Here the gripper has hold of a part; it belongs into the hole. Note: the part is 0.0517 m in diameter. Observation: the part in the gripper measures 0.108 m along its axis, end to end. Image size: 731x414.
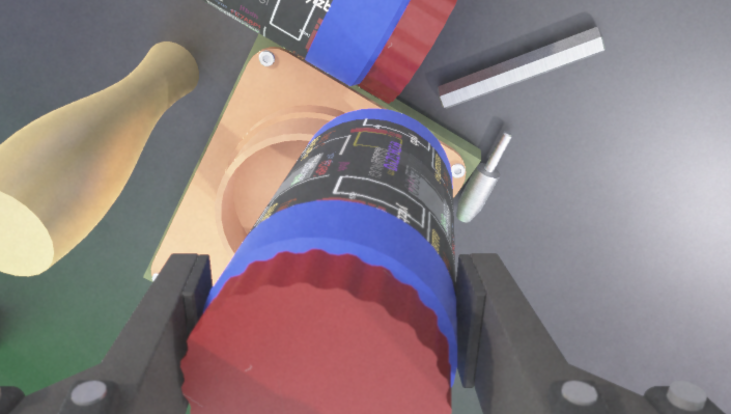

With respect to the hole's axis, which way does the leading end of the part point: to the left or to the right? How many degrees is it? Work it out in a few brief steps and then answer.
Leading end at (374, 183)
50 mm back along its center line: (354, 251)
If it were straight, that would be at (372, 251)
The difference has a component of 16.6 px to the left
At about 3.8 px/mm, that's 16.6 / 3.8 = 4.4 mm
Its back end leans asin(4.4 / 50) = 5° that way, so its leading end points to the right
=> right, 5°

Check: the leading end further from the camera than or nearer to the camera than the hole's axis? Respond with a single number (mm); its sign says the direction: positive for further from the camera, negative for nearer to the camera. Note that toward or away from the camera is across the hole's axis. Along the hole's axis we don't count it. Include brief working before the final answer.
Leading end at (374, 183), hole at (302, 221)
Gap along the axis ≈ 5.8 mm
Pushed straight in, it lands at (374, 177)
Its miss has a component of 55.9 px nearer to the camera
Scale that way ≈ 2.62 px/mm
Offset = 55.9 / 2.62 = 21.3 mm
=> -21.3

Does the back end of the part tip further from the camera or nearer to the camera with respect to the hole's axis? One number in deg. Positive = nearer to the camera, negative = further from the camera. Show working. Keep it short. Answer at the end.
If it were straight, the part would be seen about 21° from end-on
It's seen about 22° from end-on
Its back end leans 22 - 21 = 1° further from the camera, so its leading end points nearer to the camera
=> -1

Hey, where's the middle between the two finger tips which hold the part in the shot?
(334, 299)

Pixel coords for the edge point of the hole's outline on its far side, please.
(292, 290)

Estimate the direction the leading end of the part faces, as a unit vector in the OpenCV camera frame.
[0.16, -0.46, 0.87]
